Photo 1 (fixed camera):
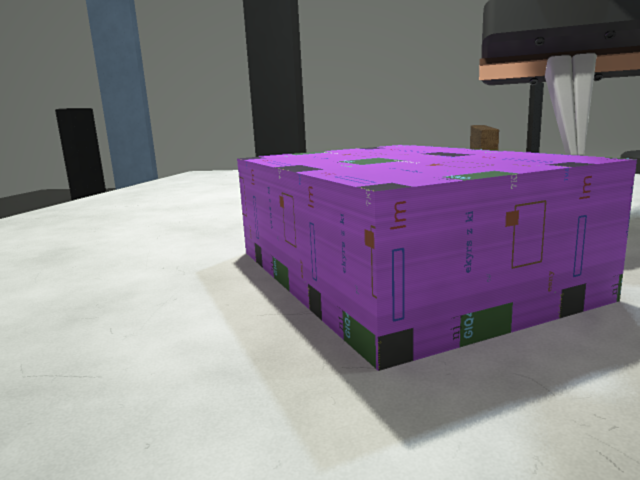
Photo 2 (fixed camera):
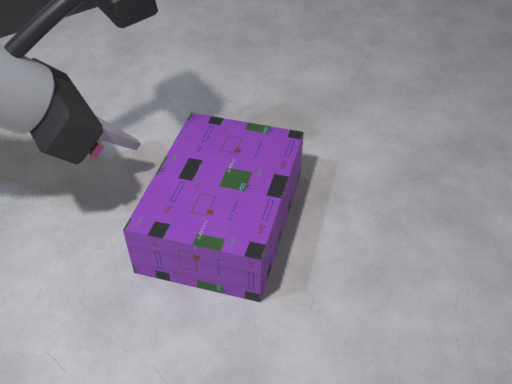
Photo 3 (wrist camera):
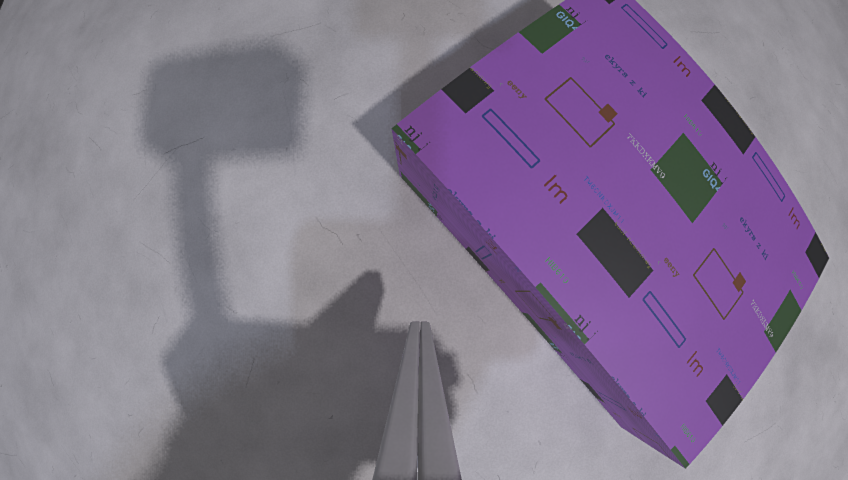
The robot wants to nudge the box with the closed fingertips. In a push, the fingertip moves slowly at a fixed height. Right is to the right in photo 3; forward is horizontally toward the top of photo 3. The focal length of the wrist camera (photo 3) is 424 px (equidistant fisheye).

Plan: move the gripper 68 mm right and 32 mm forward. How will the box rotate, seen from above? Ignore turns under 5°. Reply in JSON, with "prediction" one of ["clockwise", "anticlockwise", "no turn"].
{"prediction": "no turn"}

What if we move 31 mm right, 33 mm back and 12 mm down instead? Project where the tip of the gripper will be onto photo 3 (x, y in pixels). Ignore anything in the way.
(509, 417)

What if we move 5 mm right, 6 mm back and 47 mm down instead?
(431, 331)

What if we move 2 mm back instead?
(419, 336)
